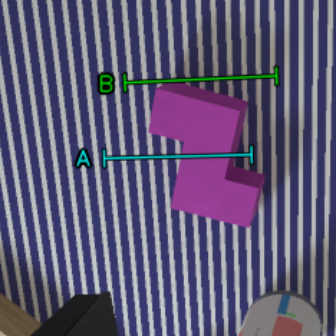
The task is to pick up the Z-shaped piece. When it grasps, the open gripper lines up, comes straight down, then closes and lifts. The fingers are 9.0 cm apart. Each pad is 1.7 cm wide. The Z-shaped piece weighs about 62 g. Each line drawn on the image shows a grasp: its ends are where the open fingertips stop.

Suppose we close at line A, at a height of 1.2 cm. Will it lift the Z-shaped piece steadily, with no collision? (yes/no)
yes
